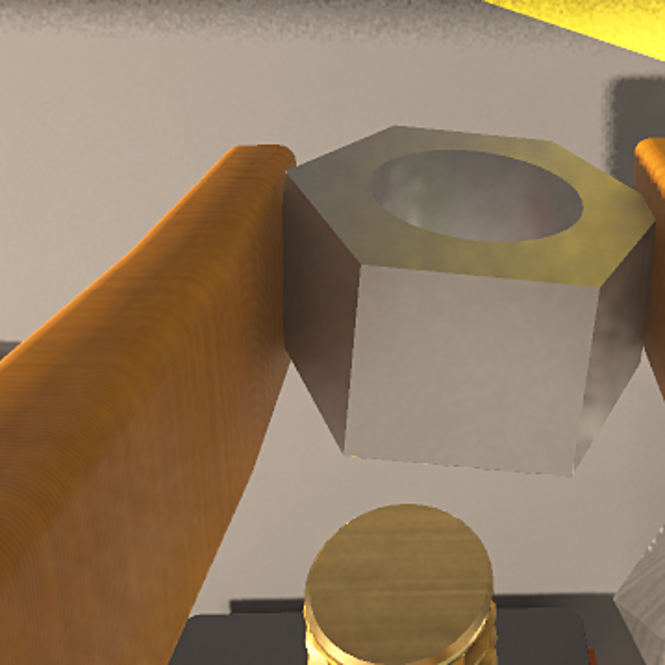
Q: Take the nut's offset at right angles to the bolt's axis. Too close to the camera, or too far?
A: Too far.
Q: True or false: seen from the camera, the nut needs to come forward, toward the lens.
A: True
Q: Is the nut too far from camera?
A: Yes
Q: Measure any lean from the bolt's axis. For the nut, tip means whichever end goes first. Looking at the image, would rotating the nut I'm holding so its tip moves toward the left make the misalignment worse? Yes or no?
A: Yes
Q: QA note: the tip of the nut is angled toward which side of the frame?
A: Left
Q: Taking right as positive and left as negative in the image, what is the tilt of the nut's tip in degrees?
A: -7°
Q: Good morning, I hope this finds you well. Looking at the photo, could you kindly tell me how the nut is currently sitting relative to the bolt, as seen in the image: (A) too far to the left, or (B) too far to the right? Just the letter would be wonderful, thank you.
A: B
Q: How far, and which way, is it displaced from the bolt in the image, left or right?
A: 7 mm right
